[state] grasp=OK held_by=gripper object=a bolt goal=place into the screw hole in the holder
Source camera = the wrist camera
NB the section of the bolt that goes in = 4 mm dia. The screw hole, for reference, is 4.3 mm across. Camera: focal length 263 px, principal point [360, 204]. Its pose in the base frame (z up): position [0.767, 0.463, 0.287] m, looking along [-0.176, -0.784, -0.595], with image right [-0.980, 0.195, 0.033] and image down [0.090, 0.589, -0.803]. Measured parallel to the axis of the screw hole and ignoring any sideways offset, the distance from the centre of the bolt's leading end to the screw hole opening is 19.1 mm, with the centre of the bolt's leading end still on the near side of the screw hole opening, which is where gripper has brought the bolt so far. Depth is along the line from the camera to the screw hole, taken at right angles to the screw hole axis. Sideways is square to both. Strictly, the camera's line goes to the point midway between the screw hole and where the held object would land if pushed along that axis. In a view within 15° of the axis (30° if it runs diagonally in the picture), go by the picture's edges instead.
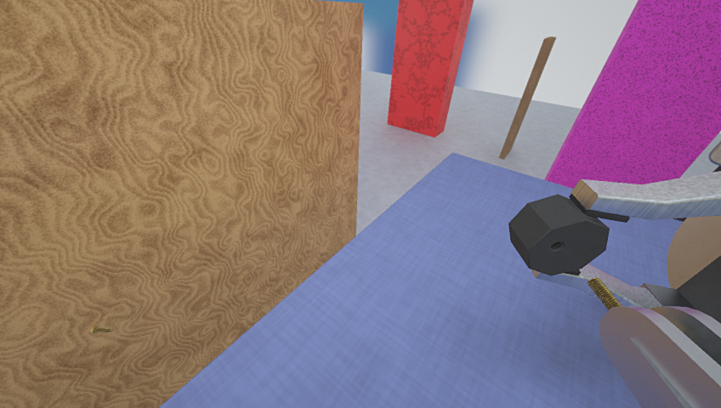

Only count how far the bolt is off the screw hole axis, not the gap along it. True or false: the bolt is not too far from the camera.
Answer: True

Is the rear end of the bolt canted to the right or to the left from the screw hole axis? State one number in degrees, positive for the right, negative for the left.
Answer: -2.3

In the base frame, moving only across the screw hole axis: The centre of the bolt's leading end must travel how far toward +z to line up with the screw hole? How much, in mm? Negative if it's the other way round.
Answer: -2.4

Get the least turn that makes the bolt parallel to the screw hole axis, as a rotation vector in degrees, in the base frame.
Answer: [3, -1, 0]

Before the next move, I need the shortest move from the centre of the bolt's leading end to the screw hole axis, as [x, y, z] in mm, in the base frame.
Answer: [-0.5, 0.2, -2.4]

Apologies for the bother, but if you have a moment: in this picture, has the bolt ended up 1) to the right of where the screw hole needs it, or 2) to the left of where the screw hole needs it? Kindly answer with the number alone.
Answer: 1

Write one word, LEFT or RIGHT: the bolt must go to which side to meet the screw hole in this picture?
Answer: LEFT

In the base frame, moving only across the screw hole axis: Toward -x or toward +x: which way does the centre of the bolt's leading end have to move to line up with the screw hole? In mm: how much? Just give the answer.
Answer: -x, 0.5 mm
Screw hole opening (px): [557, 246]
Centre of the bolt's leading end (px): [593, 280]
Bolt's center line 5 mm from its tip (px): [603, 293]
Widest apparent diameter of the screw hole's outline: 12 px
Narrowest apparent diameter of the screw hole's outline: 7 px
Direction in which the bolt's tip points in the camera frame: [0.00, -0.62, 0.79]
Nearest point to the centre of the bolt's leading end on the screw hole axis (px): [590, 285]
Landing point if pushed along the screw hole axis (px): [558, 242]
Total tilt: 3.1 degrees
